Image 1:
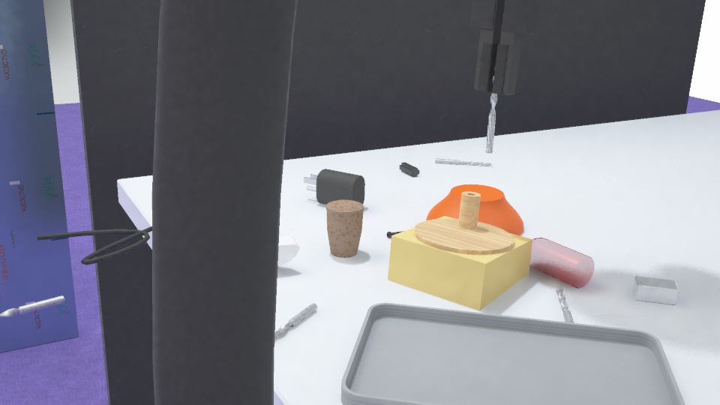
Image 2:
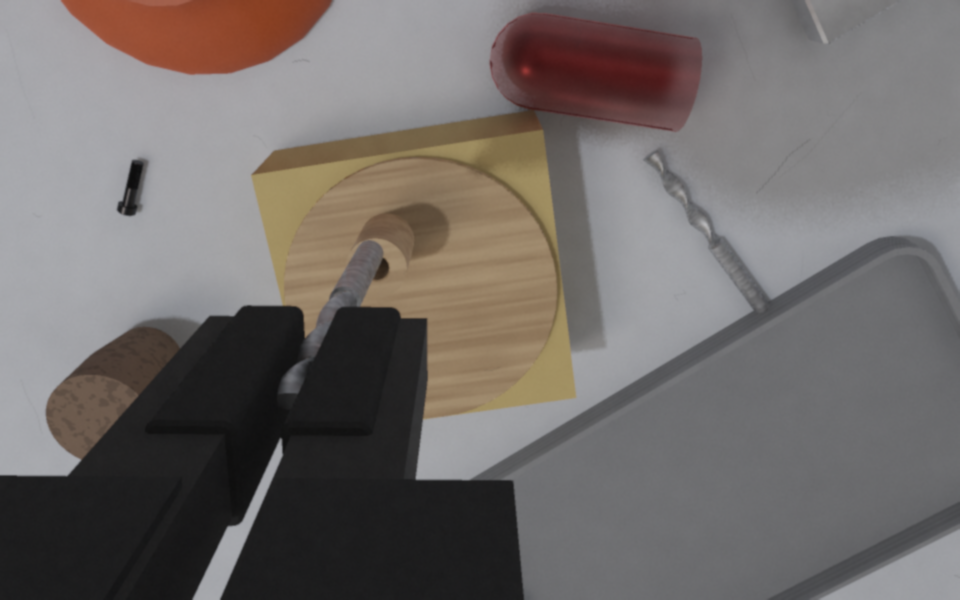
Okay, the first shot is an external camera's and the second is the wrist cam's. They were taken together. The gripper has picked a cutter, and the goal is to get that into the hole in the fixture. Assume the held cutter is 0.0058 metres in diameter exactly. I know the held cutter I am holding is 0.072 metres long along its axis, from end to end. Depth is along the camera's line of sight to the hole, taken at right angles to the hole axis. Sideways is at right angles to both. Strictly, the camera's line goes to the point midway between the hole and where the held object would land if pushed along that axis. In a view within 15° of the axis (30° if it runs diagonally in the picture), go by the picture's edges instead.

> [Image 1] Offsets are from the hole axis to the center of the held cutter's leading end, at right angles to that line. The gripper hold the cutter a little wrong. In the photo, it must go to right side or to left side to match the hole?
Left side
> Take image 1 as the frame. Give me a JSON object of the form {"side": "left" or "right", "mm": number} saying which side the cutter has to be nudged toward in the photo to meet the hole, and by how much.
{"side": "left", "mm": 10.6}
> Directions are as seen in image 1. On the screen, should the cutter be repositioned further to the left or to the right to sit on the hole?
It should be repositioned further to the left.
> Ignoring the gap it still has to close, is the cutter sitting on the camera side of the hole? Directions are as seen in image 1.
No
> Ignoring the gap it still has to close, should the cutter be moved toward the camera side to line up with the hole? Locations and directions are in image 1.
Yes
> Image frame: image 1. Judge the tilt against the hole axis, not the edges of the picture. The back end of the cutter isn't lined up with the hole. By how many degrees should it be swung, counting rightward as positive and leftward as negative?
+2°
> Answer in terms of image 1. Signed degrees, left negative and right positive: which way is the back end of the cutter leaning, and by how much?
-2°
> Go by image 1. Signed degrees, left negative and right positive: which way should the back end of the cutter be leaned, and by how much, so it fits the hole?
+2°
